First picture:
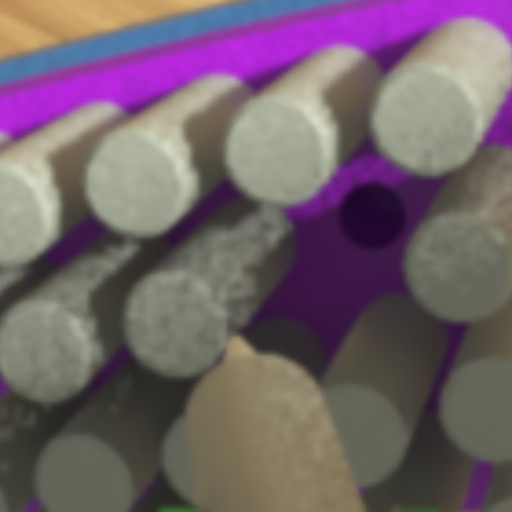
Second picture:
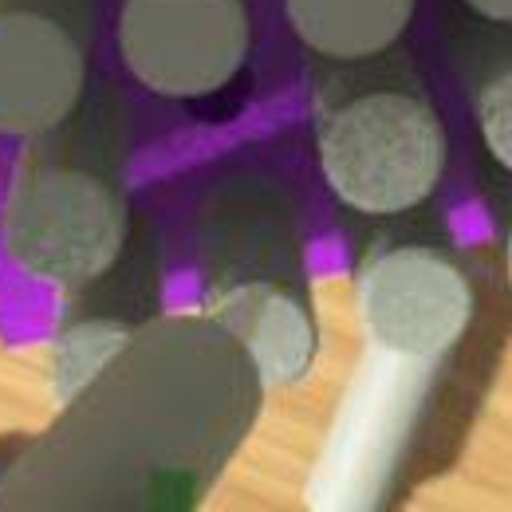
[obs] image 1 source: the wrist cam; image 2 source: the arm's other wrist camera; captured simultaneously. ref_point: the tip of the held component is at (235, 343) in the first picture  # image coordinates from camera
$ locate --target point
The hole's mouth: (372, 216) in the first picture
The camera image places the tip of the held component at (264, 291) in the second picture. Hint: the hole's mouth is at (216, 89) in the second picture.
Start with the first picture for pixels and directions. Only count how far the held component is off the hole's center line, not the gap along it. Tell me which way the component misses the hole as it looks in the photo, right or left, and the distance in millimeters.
Left, 3.8 millimeters

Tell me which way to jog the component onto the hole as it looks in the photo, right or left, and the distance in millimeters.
Right, 3.8 millimeters

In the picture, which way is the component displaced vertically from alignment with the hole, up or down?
Up

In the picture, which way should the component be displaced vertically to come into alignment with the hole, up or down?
Down

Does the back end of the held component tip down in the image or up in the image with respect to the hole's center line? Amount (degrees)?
1° down
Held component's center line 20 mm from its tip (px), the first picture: (251, 403)
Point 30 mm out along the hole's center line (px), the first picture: (335, 267)
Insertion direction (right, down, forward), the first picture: [0.07, -0.30, 0.95]
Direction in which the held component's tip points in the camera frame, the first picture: [-0.25, -0.31, 0.92]
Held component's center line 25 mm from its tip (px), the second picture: (191, 383)
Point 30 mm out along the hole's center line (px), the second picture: (220, 154)
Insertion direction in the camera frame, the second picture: [-0.07, -0.37, 0.93]
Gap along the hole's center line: 70.9 mm
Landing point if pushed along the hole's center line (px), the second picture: (243, 103)
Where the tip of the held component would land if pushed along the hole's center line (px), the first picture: (347, 202)

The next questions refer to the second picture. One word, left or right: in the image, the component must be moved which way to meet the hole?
left

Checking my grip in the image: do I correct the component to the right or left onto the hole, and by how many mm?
Left, 3.6 mm

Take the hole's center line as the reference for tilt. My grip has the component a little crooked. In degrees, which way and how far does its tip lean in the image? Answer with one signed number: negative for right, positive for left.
-18°

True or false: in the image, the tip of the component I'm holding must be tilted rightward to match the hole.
False
